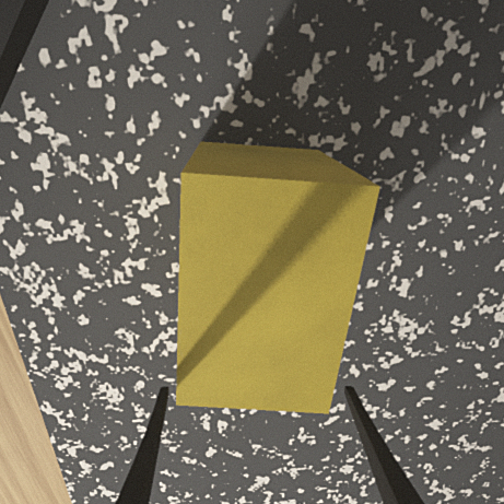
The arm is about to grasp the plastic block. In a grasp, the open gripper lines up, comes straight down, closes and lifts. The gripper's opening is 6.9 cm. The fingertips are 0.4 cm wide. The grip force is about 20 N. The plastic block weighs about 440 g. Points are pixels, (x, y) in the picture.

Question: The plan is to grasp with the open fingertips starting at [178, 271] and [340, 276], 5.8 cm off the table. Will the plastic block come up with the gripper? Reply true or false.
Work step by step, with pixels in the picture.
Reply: Way in: clear.
The fingers overlap it by 3.0 cm from their tips.
Width at the pads: 6.1 cm
Once gripped, the pads press on it head-on.
Weight: about 440 g
Center of mass: [256, 260], 0.0 cm horizontally from the middle of where it's gripped
The pads can hold that.
Answer: true
